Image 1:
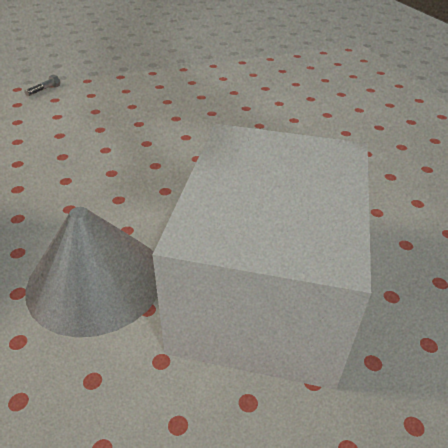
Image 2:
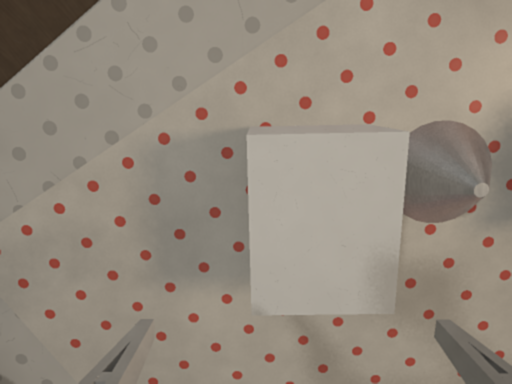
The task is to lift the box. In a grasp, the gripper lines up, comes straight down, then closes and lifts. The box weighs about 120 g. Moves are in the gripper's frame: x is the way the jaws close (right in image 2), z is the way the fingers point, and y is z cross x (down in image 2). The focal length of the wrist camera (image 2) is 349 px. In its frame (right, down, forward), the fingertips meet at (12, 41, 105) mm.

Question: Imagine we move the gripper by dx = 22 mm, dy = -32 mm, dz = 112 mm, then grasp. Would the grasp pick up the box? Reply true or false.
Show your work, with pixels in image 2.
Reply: Open fingertips: (243, 162) and (386, 162)
Their height above the table: 29 mm
Way in: clear.
The fingers overlap it by 36 mm from their tips.
Width at the pads: 76 mm
Once gripped, the pads press on it head-on.
Weight: about 120 g
Center of mass: (315, 211), 29 mm horizontally from the middle of where it's gripped
The pads can hold that.
Answer: true
